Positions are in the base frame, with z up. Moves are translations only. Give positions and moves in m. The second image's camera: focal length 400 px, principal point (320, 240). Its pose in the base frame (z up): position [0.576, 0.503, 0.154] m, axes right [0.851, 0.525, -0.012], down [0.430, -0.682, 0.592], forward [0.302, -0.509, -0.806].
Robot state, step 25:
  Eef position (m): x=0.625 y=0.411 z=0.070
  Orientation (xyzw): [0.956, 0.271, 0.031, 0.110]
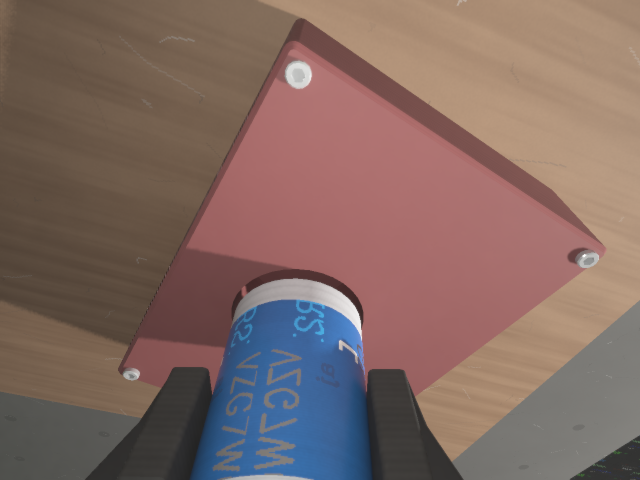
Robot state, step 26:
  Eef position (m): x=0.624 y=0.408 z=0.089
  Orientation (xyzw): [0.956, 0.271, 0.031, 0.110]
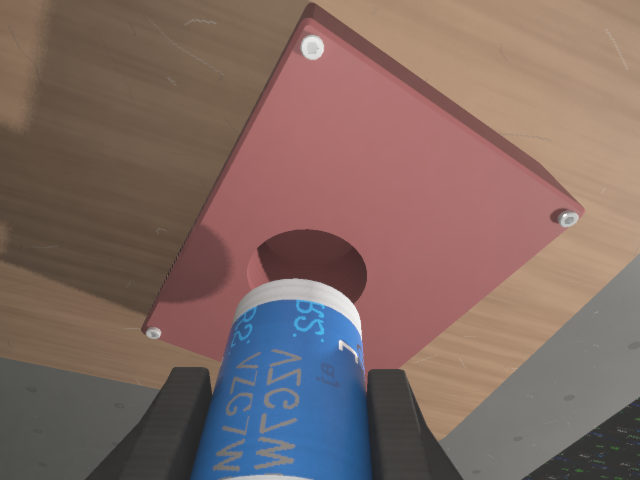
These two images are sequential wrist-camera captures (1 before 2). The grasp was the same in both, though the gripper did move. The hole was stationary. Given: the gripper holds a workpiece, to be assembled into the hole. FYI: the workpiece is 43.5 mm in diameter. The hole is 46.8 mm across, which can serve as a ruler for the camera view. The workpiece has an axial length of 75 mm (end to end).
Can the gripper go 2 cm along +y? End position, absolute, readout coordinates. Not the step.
x=0.624 y=0.428 z=0.089

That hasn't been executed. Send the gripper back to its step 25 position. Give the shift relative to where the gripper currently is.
x=0.001 y=0.003 z=-0.019
